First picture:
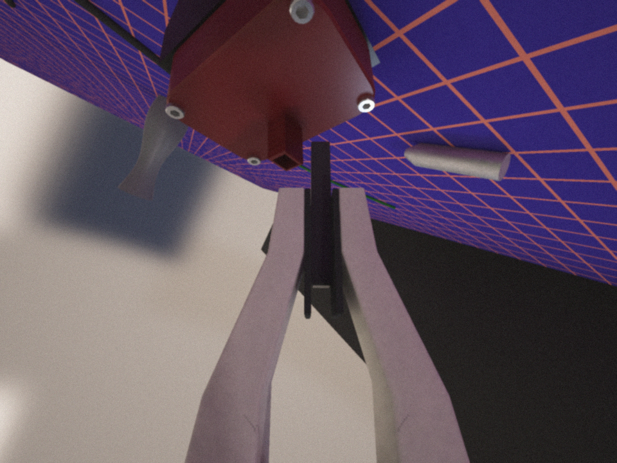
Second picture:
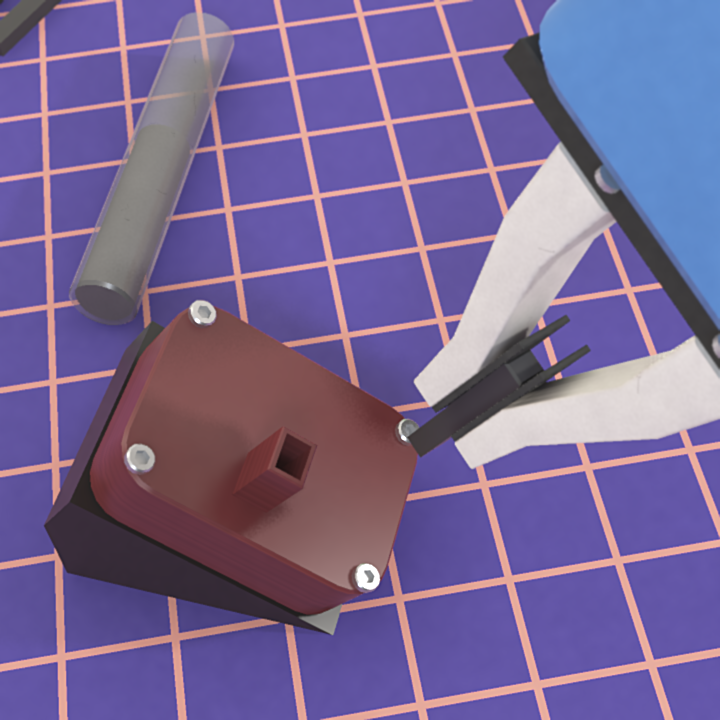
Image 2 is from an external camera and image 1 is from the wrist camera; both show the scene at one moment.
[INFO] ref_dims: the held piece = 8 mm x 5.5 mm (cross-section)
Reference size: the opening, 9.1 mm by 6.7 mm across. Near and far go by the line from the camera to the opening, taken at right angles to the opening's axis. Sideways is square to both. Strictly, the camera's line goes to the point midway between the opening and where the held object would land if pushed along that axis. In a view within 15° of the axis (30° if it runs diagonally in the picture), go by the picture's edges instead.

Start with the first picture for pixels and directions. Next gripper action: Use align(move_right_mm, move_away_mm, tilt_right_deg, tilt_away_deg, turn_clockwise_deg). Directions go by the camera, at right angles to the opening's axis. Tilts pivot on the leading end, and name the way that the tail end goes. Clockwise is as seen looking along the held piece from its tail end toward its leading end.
align(-12.1, 24.9, 3, -3, -35)
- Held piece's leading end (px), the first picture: x=320, y=148
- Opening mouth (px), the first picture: x=285, y=162
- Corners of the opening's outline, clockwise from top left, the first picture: x=272, y=160, x=284, y=154, x=299, y=164, x=286, y=169
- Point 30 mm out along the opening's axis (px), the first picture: x=286, y=232
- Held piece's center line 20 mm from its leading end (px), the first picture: x=320, y=209
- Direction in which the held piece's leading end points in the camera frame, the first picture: [0.00, -0.96, 0.28]
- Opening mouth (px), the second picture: x=293, y=456
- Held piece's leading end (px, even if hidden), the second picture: x=424, y=440
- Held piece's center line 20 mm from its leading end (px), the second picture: x=469, y=407
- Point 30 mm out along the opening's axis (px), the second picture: x=361, y=408
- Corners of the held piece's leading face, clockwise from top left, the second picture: x=408, y=439, x=429, y=426, x=440, y=442, x=419, y=455
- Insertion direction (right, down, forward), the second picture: [-0.50, 0.39, 0.77]
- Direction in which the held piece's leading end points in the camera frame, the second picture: [-0.44, 0.40, 0.80]
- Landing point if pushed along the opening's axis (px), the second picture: x=397, y=457
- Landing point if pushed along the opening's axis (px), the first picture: x=318, y=117
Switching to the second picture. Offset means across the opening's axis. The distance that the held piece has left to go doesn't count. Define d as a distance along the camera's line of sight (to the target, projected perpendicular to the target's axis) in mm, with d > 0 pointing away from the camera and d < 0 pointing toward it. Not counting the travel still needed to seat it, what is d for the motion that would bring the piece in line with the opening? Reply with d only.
-24
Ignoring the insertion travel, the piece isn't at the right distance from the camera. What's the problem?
It's too far from the camera.
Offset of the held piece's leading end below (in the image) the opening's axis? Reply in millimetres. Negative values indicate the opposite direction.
13
